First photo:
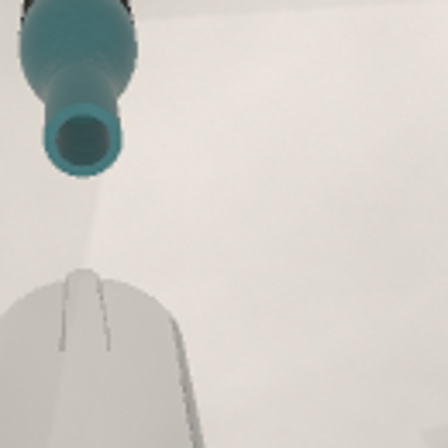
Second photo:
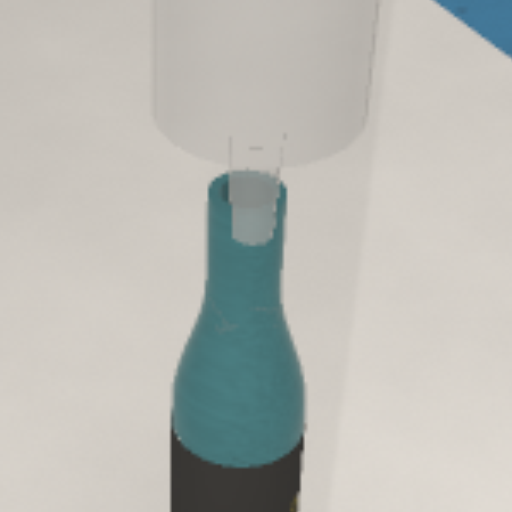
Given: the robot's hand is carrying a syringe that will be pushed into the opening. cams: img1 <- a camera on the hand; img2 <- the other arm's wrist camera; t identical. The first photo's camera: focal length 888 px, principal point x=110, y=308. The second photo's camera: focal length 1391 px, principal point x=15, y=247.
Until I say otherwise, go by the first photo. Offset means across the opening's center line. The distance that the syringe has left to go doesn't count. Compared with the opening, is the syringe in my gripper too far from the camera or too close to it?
It's too far from the camera.
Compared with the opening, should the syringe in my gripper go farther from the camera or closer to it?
It should go closer to the camera.
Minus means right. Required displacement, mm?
-0.9 mm
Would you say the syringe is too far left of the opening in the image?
Yes
